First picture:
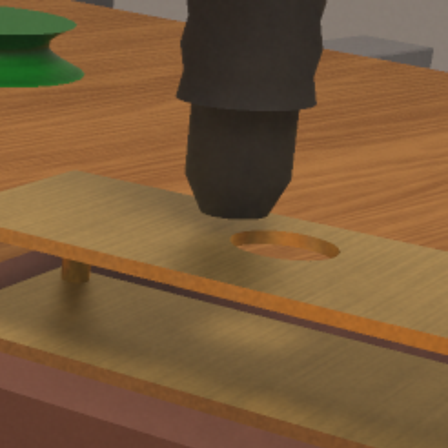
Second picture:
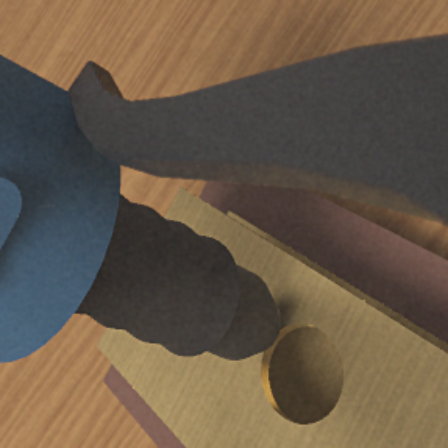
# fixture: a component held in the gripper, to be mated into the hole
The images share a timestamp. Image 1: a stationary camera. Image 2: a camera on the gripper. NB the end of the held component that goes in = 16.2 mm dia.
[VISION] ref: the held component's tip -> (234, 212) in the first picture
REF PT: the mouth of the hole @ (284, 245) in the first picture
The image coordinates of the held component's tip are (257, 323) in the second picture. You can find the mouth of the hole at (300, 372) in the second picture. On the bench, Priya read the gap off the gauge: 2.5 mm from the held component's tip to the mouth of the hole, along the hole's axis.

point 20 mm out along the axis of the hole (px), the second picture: (225, 344)
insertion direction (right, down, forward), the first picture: [-0.06, 0.92, 0.38]
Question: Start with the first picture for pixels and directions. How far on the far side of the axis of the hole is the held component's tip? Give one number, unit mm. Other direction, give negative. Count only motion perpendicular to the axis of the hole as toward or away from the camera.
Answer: +6.5
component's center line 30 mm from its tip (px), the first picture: (254, 14)
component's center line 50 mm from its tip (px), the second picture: (48, 230)
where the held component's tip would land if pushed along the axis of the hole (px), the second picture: (266, 326)
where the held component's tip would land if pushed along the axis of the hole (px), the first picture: (231, 228)
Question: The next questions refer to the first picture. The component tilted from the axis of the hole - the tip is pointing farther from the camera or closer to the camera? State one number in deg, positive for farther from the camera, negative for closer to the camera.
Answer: -2
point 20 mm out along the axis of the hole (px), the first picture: (305, 113)
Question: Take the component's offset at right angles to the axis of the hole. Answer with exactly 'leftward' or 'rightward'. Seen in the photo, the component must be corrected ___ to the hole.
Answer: rightward
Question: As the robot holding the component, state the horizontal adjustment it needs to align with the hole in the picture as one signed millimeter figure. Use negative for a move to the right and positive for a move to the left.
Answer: -8.2 mm
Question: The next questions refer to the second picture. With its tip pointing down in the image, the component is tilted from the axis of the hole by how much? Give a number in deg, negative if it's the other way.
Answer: +2
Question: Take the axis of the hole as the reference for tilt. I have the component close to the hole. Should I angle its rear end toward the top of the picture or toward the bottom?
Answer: Bottom
